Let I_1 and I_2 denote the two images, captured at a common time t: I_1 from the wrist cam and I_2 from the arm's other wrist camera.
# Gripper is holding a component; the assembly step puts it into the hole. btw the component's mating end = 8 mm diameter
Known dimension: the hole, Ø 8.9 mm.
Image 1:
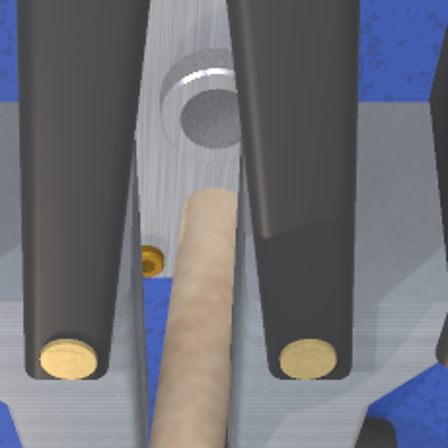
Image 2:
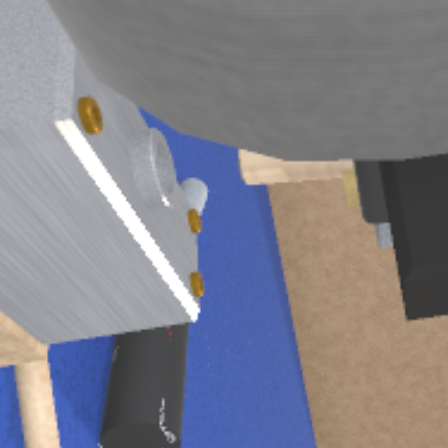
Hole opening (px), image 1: (216, 119)
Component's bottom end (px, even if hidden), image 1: (216, 211)
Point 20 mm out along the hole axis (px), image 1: (218, 247)
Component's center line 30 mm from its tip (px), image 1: (190, 414)
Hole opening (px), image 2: (165, 168)
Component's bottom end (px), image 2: (243, 162)
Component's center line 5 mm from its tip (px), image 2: (271, 160)
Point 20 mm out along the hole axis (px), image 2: (280, 151)
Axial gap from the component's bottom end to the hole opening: 13.1 mm
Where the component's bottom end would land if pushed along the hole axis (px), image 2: (168, 173)
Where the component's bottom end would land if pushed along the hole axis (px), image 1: (215, 130)
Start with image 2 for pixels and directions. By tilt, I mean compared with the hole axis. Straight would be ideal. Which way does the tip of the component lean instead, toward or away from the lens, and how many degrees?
Away from the lens, 5°
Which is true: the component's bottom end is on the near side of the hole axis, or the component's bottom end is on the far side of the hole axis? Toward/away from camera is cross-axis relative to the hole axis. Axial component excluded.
Far side
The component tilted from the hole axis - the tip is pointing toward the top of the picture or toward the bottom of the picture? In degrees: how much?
Up, 3°
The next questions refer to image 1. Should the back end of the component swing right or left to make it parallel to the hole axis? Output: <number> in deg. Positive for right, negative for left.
6
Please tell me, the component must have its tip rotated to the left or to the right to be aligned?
To the left.
